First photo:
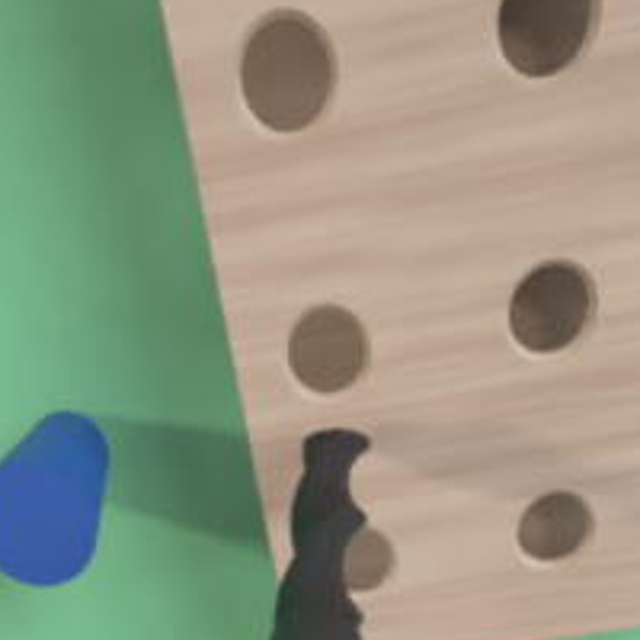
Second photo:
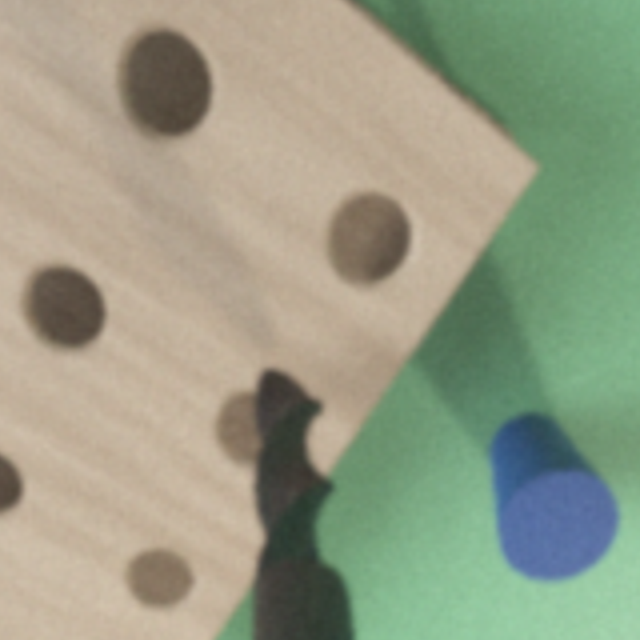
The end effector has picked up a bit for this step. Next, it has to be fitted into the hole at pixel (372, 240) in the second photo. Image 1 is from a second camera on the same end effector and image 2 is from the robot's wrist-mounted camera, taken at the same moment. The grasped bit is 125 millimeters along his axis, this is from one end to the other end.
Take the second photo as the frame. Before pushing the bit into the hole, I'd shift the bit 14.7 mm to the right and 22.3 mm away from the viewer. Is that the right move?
Not yet. That move goes the wrong way. Tilt the bit's tail end 3° to the left, pivoting on its leading end. Move the bit 14.7 mm to the right and 22.3 mm toward the viewer. Then slide it straight in.
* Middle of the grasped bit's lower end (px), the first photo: (336, 444)
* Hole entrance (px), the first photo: (357, 564)
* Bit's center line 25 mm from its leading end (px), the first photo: (330, 503)
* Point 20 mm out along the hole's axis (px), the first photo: (360, 611)
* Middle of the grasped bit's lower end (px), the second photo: (288, 393)
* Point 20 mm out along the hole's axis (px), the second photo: (376, 270)
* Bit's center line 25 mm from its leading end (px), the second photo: (291, 451)
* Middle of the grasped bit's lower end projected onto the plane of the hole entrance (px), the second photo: (289, 376)
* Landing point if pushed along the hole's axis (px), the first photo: (335, 426)

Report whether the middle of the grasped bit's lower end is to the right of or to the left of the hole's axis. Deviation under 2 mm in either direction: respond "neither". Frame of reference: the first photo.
Left

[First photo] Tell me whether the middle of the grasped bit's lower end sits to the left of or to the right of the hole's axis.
Left
